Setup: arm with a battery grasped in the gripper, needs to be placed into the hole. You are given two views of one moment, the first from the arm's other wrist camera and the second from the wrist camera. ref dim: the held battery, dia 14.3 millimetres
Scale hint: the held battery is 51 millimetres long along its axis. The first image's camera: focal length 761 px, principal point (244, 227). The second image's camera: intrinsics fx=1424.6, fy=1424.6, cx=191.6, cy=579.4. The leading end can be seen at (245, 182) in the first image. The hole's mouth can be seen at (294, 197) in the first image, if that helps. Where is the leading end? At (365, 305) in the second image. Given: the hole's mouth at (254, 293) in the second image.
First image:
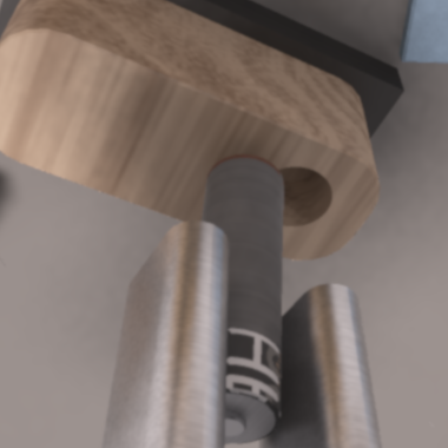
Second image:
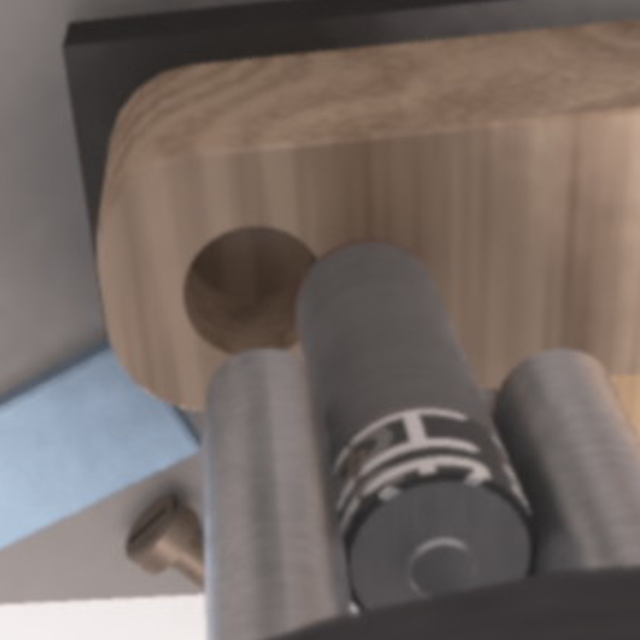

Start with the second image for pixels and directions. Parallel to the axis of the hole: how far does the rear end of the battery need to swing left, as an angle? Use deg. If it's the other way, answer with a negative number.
1
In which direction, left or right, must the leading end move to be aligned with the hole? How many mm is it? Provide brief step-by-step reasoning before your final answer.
Leading end at (365, 305), hole at (254, 293)
Gap along the axis ≈ 2.9 mm
Pushed straight in, it lands at (362, 293)
Its miss has a component of 107.0 px right
Scale that way ≈ 9.75 px/mm
Offset = 107.0 / 9.75 = 11.0 mm
=> left, 11.0 mm
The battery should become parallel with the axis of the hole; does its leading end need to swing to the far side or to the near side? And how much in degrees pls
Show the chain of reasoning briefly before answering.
Leading end at (365, 305)
50 mm back along its center line: (439, 561)
If it were straight, that would be at (430, 605)
The difference has a component of 41.0 px to the near side
At about 10.94 px/mm, that's 41.0 / 10.94 = 3.7 mm
Its rear end leans asin(3.7 / 50) = 4° that way, so its leading end points to the far side
=> near side, 4°
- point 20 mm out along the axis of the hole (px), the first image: (299, 269)
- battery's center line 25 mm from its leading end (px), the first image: (238, 284)
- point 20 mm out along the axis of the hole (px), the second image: (261, 388)
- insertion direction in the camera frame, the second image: [0.00, -0.59, 0.80]
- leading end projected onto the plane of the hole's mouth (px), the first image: (245, 173)
